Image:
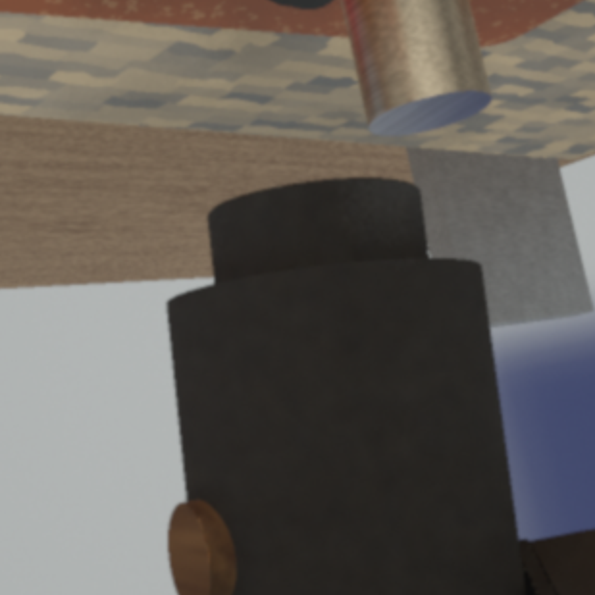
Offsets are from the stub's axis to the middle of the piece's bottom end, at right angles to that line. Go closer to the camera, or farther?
Closer.
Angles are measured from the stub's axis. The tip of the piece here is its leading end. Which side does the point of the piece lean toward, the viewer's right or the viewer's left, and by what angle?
The viewer's right, 5°
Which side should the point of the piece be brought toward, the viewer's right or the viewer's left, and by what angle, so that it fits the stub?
The viewer's left, 5°
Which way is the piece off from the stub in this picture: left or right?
left
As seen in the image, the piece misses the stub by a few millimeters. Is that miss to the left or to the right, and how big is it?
To the left, 13.2 mm
